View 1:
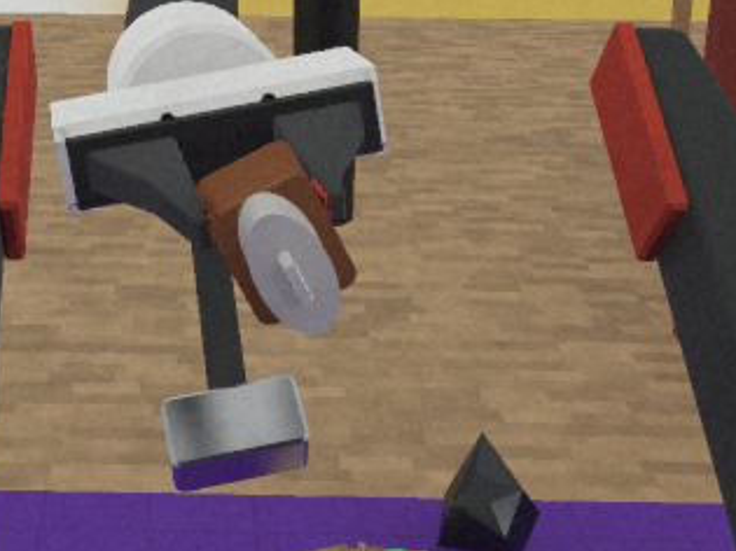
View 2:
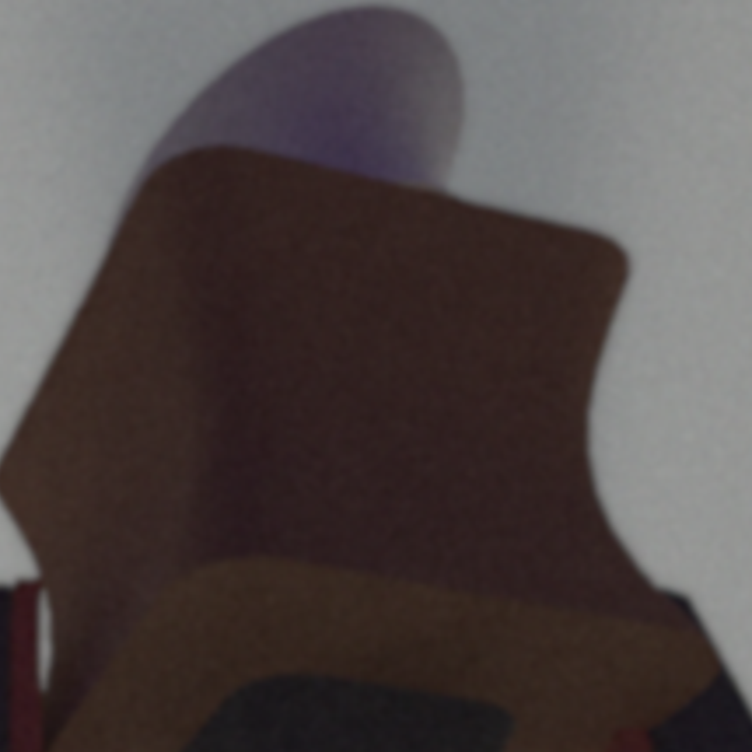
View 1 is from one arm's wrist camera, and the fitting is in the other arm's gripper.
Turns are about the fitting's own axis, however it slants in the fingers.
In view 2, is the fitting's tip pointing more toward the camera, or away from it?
Away
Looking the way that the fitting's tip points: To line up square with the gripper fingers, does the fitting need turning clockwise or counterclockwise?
Counterclockwise
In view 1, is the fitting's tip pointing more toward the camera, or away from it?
Toward
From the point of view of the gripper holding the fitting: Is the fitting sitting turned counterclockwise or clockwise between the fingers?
Clockwise
